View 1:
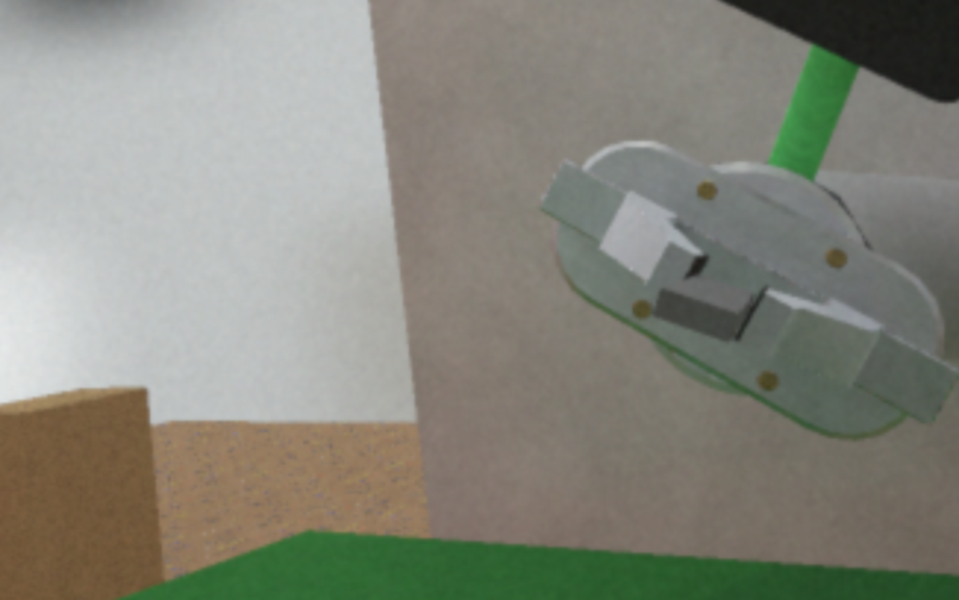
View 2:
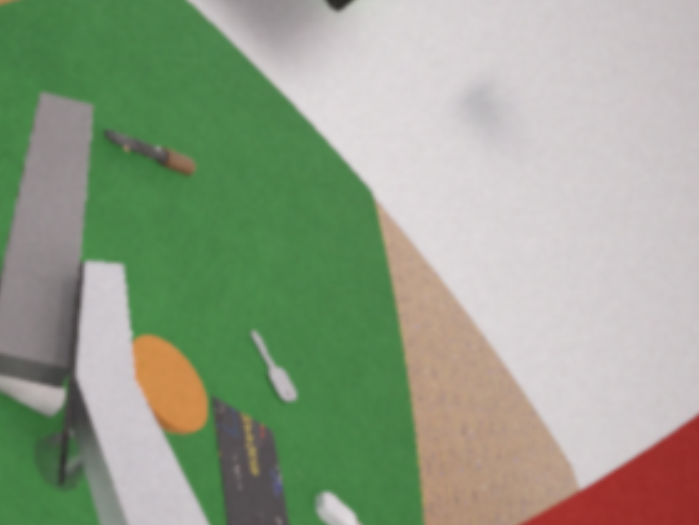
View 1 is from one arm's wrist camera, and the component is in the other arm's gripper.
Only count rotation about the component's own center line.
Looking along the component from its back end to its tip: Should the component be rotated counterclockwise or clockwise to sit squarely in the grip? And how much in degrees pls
counterclockwise, 11.2°
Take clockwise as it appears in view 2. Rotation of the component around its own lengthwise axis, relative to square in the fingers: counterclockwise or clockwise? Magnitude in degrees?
clockwise, 11.2°
